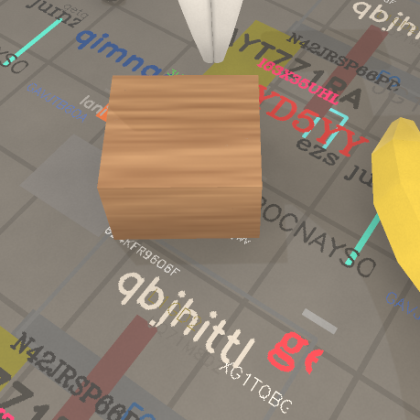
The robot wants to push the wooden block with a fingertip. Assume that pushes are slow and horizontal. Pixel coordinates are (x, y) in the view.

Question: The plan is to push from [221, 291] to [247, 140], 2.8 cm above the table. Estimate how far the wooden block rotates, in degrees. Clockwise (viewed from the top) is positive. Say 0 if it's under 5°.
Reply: -37
